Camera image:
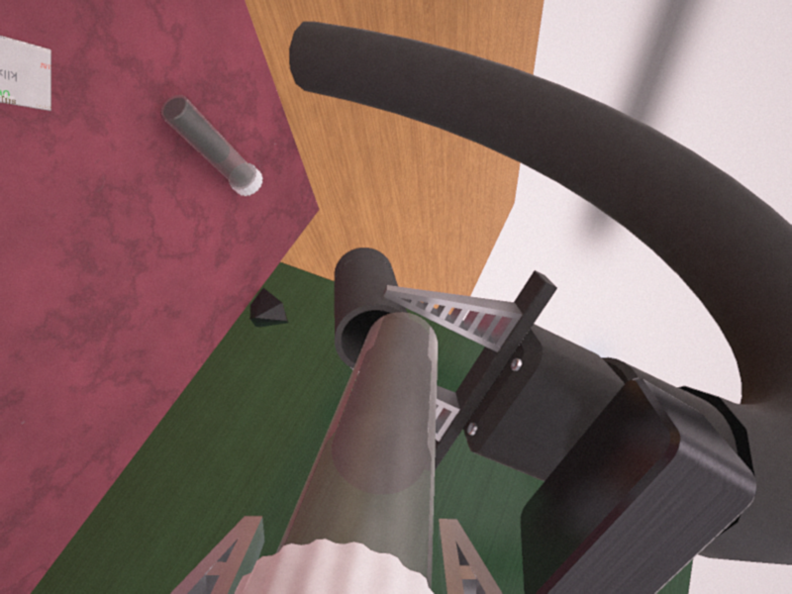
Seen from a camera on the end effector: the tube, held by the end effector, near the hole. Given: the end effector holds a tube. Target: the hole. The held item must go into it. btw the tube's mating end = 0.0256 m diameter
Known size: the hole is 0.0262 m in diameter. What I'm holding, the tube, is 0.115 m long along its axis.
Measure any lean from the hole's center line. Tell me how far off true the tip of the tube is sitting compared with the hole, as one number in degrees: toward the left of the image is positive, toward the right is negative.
-11.3°
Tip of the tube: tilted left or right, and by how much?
Right by 11.3°
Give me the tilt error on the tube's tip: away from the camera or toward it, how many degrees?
Away from the camera, 10.0°
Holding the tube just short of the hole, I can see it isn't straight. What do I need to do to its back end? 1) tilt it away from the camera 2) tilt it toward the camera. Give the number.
1
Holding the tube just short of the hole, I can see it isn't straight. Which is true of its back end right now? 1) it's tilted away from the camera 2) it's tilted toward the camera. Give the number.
2
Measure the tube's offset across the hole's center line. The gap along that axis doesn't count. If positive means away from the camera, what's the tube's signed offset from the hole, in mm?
-4 mm
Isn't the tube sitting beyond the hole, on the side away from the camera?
No
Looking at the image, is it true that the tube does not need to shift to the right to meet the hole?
Yes
